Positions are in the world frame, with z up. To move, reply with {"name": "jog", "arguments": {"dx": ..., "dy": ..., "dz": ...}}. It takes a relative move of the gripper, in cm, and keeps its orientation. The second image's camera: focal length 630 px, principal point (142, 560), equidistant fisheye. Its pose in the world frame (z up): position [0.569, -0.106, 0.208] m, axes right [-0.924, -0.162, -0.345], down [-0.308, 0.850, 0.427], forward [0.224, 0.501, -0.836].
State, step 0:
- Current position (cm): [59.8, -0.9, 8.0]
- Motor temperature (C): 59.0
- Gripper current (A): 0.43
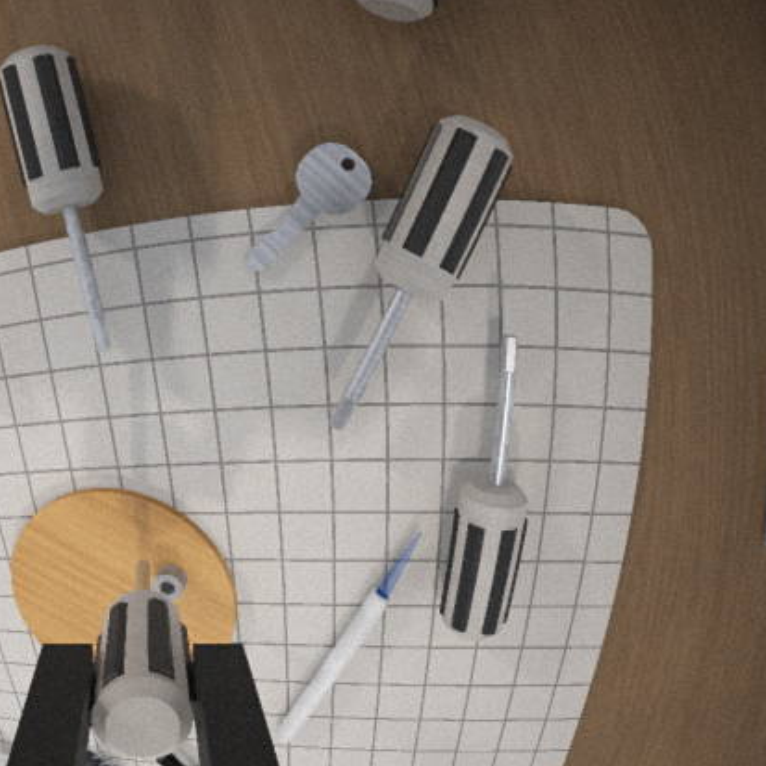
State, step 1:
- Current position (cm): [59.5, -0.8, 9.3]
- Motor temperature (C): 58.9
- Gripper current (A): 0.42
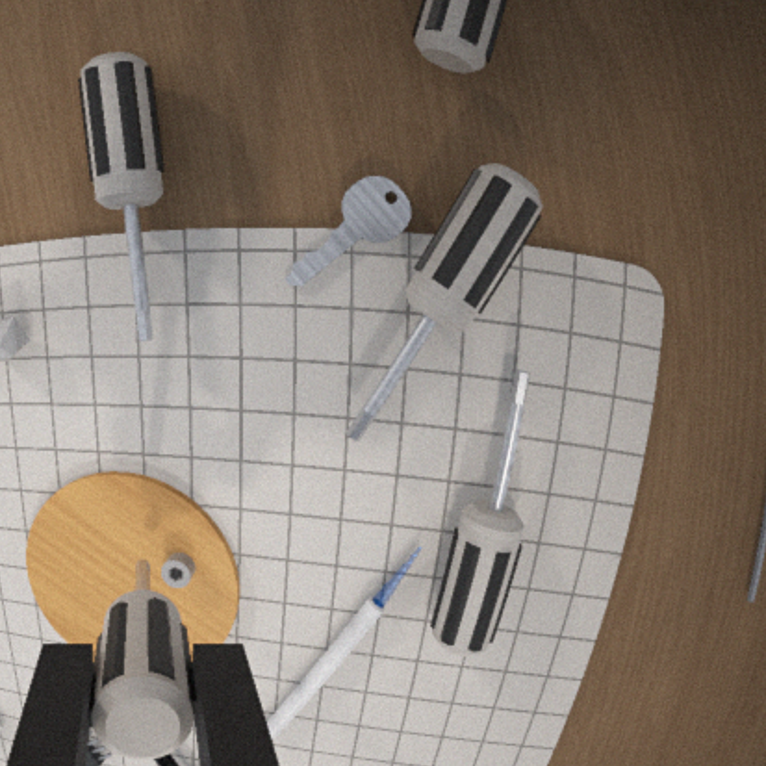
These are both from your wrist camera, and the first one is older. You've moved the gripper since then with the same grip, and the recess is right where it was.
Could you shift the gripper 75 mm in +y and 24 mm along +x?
{"name": "jog", "arguments": {"dx": 2.4, "dy": 7.5, "dz": 0.0}}
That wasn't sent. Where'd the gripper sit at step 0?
[59.8, -0.9, 8.0]
